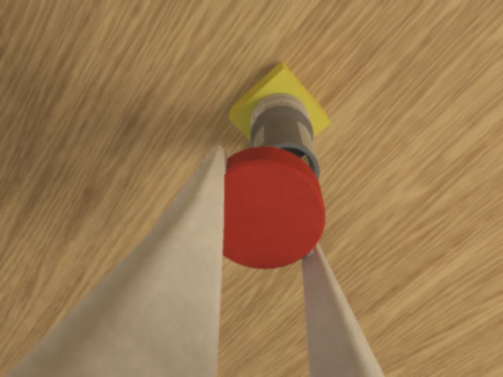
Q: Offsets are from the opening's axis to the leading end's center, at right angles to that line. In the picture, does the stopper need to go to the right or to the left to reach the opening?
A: It needs to go to the right.
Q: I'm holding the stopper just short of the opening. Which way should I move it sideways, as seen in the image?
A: Right.
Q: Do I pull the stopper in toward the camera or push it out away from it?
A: Push it out away from the camera, 18 mm.
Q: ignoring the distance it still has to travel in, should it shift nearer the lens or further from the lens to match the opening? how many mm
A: further from the lens, 18 mm
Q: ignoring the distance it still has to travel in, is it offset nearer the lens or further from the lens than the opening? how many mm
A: nearer the lens, 18 mm
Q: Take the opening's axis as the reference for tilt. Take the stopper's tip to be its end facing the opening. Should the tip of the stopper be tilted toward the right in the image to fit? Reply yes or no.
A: no
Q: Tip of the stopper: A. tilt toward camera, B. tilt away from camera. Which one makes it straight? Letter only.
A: A
